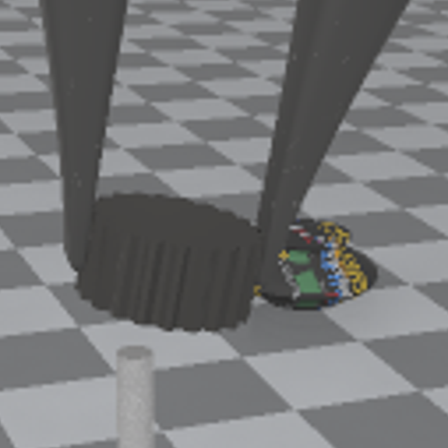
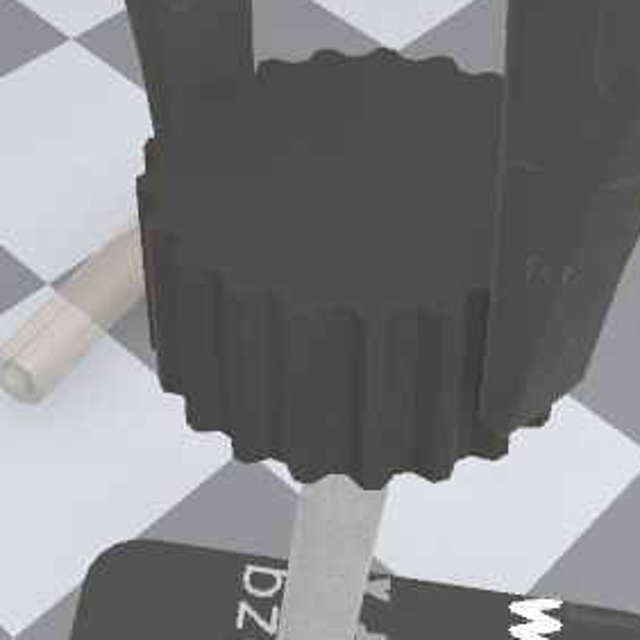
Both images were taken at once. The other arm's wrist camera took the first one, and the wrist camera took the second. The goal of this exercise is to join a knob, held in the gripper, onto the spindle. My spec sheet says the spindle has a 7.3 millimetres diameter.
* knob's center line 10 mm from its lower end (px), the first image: [171, 251]
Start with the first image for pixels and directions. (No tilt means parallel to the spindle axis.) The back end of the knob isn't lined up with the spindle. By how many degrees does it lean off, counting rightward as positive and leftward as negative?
+9°
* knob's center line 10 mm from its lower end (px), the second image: [363, 234]
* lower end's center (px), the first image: [162, 299]
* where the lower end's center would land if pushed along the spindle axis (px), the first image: [162, 358]
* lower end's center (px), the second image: [361, 329]
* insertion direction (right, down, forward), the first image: [-0.03, 0.93, 0.38]
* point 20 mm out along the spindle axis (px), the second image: [375, 329]
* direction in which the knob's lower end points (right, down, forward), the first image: [-0.19, 0.92, 0.33]
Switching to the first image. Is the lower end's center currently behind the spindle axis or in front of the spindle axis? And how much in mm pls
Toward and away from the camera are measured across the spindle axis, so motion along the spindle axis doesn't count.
3 mm in front
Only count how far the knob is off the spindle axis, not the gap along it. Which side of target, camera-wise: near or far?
Near.
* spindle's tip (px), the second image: [345, 482]
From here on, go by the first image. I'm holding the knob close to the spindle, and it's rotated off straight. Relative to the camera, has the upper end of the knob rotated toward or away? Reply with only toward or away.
away
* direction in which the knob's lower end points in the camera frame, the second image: [0.02, 0.81, 0.59]
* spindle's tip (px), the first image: [134, 352]
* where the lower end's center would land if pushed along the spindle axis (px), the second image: [344, 421]
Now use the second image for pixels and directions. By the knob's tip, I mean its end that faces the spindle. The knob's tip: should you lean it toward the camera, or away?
away
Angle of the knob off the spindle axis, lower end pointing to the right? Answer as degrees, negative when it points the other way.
7
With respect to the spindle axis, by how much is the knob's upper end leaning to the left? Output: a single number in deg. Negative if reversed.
7
